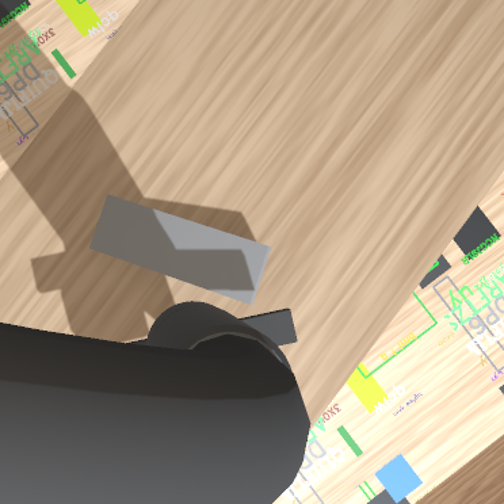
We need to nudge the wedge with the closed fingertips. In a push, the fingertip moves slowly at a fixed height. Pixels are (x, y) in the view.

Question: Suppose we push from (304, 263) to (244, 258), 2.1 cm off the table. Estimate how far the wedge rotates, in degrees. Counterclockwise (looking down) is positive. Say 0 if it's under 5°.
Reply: 0
